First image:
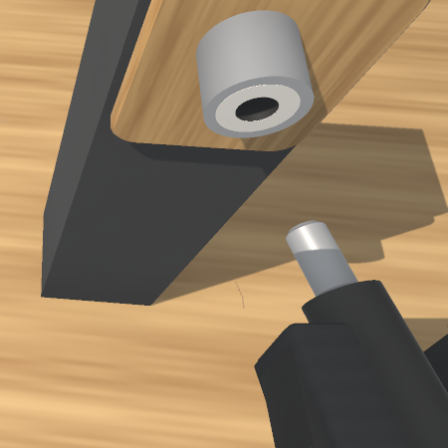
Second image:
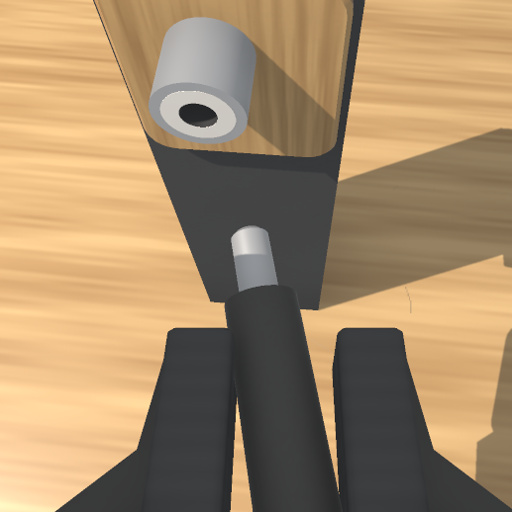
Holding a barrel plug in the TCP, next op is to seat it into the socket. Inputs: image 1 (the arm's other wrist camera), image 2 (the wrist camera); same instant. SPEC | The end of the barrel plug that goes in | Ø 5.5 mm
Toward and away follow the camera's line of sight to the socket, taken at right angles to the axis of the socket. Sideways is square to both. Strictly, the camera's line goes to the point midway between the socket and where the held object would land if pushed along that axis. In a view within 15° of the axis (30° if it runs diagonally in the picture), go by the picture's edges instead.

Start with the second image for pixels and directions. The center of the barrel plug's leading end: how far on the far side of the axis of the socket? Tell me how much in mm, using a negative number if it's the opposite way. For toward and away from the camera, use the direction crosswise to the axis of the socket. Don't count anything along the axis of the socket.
+6.9
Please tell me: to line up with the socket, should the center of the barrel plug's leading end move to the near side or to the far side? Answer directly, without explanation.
near side
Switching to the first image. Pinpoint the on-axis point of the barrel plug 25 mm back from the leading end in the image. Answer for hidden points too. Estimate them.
(397, 399)
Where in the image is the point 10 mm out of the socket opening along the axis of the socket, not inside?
(266, 168)
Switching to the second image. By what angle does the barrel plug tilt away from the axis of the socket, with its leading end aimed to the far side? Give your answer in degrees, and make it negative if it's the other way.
+7
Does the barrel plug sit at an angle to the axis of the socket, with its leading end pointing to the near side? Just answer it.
no
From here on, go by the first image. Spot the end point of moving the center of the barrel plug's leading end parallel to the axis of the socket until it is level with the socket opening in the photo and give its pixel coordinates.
(287, 146)
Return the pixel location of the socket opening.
(256, 109)
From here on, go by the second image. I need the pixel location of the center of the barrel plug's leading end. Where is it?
(248, 232)
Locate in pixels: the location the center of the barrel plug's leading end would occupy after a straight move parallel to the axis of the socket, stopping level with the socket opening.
(259, 152)
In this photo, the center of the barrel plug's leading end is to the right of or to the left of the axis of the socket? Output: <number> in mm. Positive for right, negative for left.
+9.9
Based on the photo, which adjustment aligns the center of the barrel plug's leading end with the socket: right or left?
left
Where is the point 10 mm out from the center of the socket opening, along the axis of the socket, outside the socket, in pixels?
(187, 174)
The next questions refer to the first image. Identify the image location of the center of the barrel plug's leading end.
(302, 227)
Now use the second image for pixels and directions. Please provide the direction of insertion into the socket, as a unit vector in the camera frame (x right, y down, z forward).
[0.09, -0.89, 0.44]
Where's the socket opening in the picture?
(198, 115)
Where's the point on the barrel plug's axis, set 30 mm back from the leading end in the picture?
(286, 445)
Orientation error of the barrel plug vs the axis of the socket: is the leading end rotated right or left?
left
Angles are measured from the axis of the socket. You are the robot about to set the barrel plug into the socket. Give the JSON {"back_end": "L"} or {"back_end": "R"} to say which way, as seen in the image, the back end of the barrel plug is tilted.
{"back_end": "R"}
